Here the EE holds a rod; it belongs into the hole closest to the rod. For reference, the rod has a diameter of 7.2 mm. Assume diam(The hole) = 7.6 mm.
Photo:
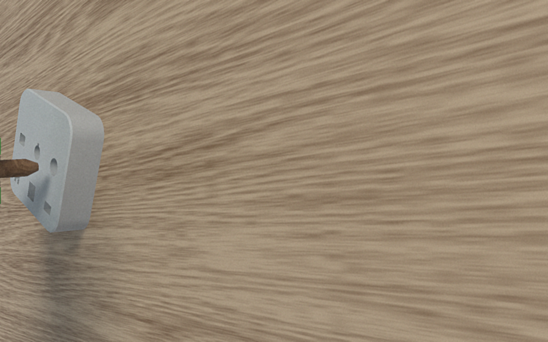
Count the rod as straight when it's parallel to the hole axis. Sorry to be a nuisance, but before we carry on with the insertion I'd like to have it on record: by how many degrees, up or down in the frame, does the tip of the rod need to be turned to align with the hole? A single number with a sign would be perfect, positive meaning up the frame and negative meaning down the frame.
-4°

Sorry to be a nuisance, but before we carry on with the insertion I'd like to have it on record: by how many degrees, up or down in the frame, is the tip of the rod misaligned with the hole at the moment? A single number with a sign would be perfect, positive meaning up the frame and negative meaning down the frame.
+4°

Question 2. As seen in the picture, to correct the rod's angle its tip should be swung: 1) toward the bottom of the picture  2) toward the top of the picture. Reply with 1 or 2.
1

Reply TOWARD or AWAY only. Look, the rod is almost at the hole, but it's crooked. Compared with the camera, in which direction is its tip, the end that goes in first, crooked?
TOWARD

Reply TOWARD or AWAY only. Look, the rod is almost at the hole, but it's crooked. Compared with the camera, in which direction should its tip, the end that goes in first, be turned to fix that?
AWAY
